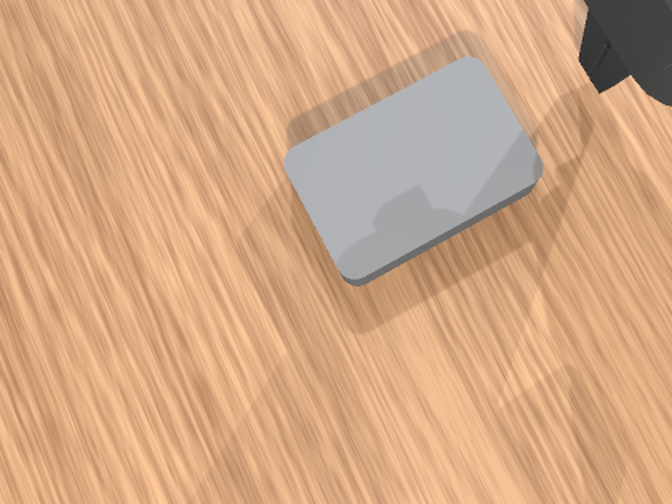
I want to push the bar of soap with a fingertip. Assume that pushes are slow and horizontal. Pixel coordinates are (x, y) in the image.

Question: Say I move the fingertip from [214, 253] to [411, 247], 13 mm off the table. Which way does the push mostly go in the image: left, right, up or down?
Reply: right

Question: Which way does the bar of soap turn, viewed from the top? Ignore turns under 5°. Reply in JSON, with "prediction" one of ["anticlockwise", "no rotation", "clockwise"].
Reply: {"prediction": "anticlockwise"}
